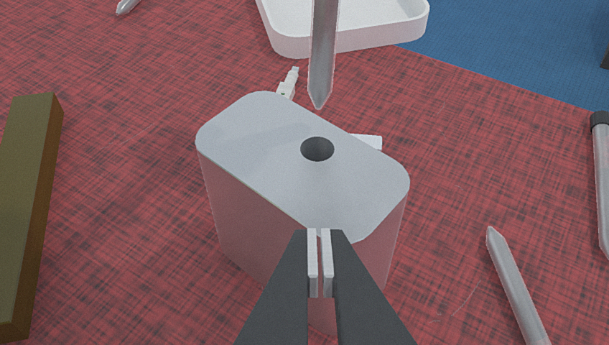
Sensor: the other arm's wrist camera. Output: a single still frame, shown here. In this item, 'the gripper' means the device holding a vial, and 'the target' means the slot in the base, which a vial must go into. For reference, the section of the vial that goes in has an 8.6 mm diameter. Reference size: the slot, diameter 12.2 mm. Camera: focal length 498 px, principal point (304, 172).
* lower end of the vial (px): (318, 108)
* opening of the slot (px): (317, 148)
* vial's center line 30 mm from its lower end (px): (324, 31)
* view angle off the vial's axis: 53.0°
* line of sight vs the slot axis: 43.3°
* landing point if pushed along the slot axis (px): (317, 124)
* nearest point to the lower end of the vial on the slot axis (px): (317, 132)

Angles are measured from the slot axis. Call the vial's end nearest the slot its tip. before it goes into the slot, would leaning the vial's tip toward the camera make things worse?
yes

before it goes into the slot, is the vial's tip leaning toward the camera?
yes

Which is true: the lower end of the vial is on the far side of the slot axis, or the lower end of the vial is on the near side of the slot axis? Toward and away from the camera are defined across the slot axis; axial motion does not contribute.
far side

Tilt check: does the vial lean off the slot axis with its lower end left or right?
left
